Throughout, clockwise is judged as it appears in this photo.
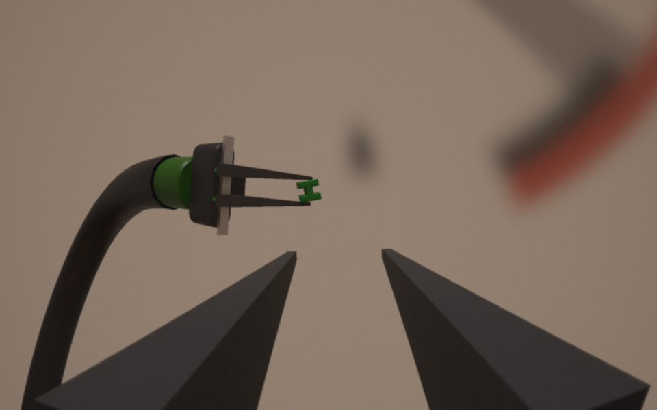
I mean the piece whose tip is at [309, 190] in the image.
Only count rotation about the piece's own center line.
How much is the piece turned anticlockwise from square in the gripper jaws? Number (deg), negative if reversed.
15

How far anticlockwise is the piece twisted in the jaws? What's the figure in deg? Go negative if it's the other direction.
15
